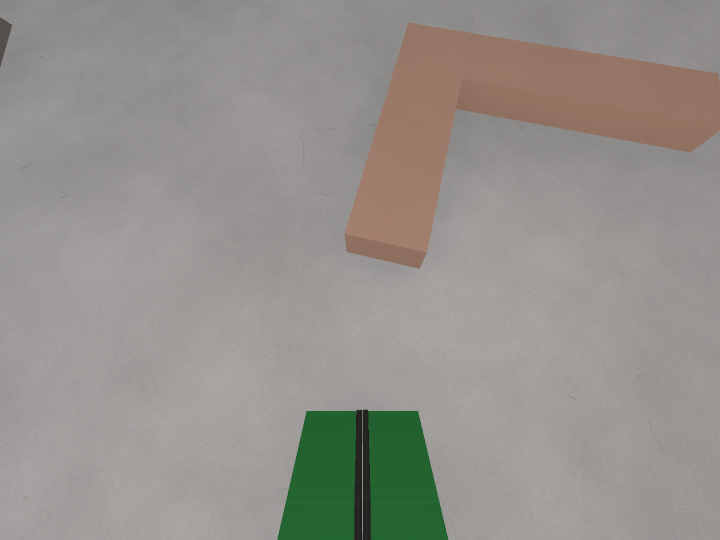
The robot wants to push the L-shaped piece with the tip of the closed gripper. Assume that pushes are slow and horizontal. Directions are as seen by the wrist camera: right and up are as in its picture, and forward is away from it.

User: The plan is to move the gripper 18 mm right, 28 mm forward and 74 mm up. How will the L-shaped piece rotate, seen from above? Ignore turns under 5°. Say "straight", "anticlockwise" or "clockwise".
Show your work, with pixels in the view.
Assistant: The push goes from (362, 435) to (411, 189).
In the view, it goes mostly up.
The center of mass is at (495, 113). Projected to the push's height, it's at (498, 106).
The push's line passes left of the center of mass.
Pushing up, left of the center of mass, turns it clockwise.
Answer: clockwise

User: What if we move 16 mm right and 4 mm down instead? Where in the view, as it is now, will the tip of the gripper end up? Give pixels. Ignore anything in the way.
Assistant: (421, 447)

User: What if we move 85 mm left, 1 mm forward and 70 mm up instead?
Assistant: (57, 180)
